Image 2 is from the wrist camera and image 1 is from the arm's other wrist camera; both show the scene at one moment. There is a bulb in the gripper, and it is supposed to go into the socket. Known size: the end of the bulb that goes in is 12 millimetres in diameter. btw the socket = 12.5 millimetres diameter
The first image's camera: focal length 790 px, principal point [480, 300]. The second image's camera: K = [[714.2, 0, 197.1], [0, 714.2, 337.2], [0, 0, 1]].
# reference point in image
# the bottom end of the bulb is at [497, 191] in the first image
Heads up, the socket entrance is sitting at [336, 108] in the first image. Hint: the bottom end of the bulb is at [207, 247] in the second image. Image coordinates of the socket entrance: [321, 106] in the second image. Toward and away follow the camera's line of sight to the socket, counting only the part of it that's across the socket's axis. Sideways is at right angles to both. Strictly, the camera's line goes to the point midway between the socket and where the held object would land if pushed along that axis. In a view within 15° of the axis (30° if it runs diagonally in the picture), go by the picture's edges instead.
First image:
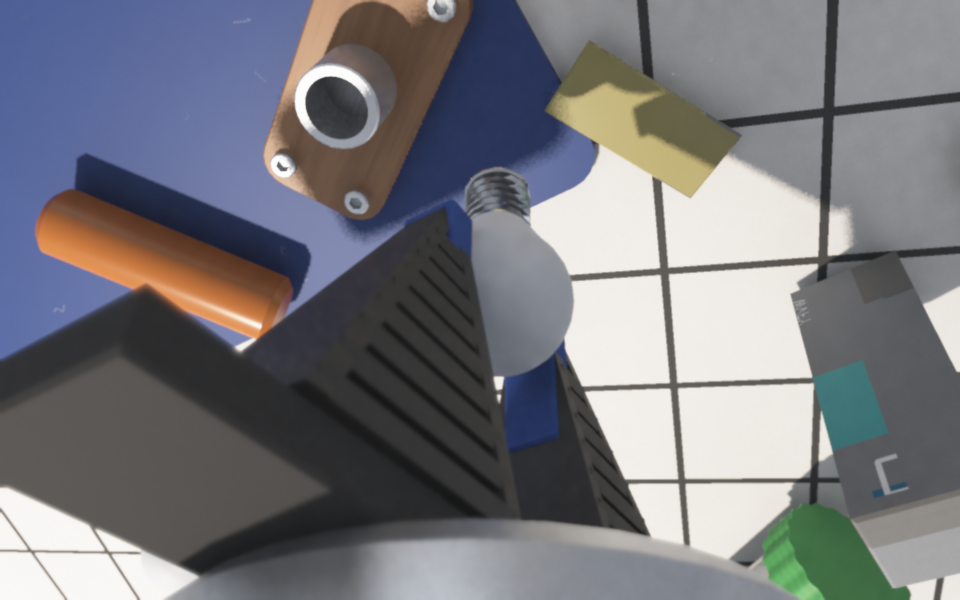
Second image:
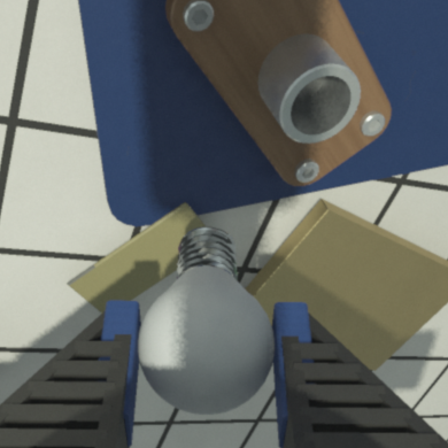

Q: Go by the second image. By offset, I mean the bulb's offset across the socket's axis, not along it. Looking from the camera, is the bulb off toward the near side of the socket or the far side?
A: Far side
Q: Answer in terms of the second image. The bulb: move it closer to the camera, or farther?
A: Closer
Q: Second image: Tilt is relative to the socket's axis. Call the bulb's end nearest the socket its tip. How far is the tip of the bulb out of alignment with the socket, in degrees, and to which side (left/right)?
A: 15.1 degrees, right
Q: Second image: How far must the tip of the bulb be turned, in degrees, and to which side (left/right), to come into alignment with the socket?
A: 15.1 degrees, left
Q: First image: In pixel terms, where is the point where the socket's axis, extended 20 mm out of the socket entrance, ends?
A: [297, 150]
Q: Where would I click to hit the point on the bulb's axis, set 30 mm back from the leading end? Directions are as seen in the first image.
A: [497, 317]
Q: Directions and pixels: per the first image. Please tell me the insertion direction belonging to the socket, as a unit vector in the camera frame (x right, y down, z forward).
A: [0.17, -0.55, 0.82]
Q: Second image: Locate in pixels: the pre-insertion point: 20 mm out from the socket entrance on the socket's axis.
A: [365, 163]
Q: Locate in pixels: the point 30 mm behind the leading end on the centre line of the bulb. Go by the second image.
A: [206, 361]
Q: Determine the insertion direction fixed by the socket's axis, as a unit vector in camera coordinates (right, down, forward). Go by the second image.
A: [-0.28, -0.72, 0.64]
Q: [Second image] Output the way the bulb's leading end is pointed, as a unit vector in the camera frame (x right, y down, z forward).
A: [0.02, -0.75, 0.66]
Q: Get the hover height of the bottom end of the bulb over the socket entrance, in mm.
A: 8.8 mm
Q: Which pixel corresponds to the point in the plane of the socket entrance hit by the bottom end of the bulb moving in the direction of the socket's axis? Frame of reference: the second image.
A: [195, 221]
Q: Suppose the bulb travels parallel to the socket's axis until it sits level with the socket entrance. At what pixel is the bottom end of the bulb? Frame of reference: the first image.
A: [504, 171]
